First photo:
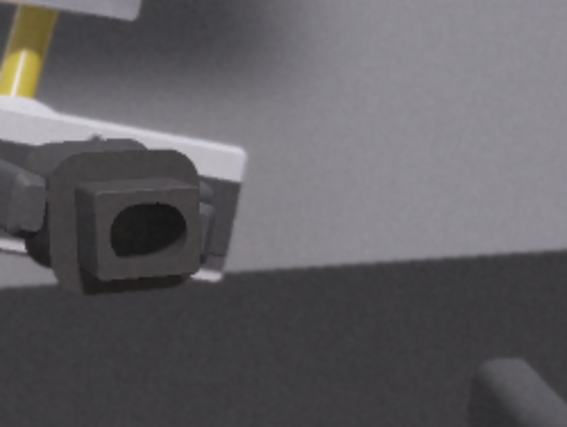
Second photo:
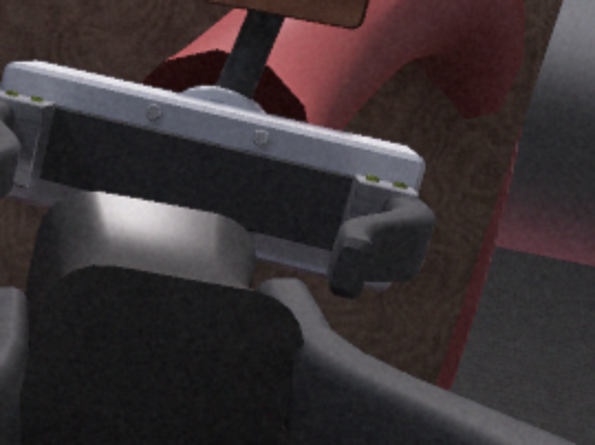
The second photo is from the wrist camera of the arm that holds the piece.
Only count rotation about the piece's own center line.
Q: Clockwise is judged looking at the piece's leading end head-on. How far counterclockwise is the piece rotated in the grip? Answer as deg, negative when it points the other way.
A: 13
